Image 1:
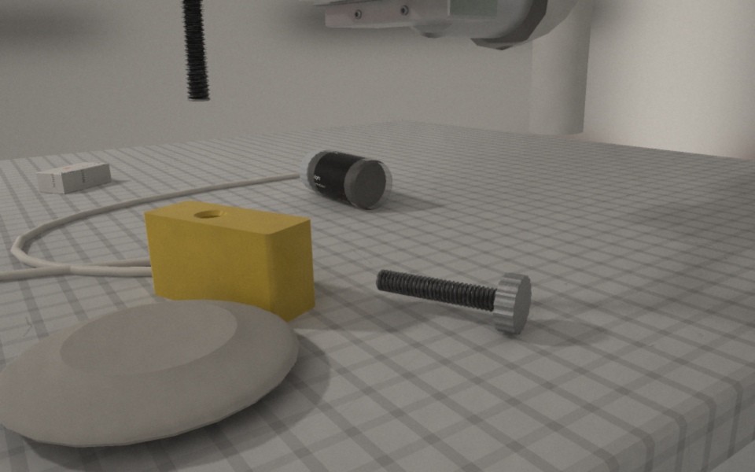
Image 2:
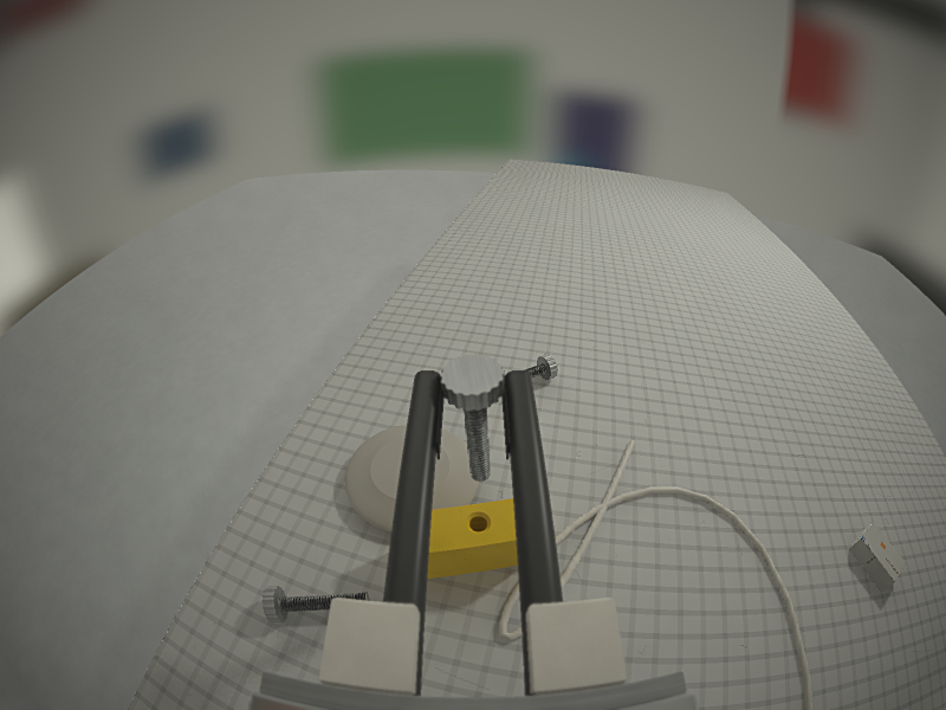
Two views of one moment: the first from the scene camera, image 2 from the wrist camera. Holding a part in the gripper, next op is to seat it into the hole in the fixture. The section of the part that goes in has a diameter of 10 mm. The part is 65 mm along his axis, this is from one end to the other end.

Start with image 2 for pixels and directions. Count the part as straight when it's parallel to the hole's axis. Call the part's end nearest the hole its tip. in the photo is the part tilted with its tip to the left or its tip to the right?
right
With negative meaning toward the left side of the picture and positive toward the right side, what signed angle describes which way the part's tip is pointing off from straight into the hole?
+3°
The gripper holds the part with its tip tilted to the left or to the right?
The tip is tilted to the right.
